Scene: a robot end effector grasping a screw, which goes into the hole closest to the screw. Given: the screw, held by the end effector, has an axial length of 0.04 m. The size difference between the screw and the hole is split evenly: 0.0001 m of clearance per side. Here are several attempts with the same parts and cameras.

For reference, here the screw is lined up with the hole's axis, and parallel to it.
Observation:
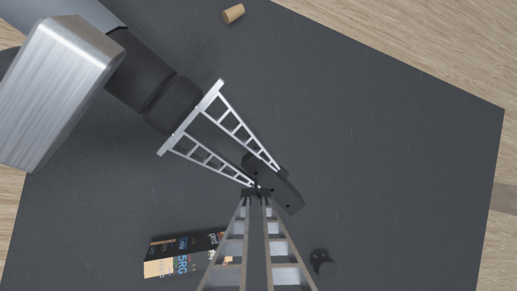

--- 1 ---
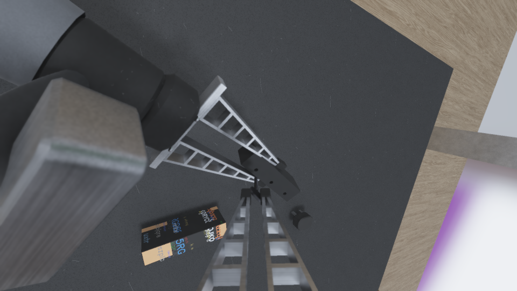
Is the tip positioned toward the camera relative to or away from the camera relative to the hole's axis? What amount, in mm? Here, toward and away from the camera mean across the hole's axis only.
Away, 1.5 mm
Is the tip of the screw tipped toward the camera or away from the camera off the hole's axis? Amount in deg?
Away, 17°
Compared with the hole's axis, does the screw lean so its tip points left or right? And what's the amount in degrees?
Right, 6°

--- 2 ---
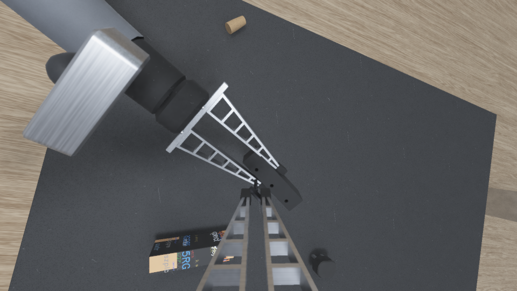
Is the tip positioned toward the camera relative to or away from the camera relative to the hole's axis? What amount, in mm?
Away, 1.1 mm
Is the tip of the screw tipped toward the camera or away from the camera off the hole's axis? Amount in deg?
Away, 3°
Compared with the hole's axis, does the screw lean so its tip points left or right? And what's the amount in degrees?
0°

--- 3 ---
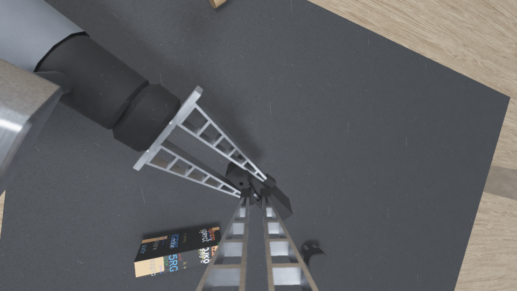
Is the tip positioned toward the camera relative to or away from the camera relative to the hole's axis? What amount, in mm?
Toward, 3.4 mm
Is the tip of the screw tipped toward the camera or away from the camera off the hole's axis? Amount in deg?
Away, 15°
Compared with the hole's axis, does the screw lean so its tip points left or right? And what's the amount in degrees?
Left, 9°

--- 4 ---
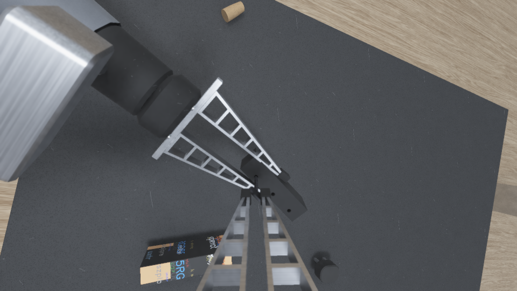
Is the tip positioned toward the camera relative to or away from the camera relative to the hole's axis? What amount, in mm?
0.0 mm
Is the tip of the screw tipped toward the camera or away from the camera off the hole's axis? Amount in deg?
0°
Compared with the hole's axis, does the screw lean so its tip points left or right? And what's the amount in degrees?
0°
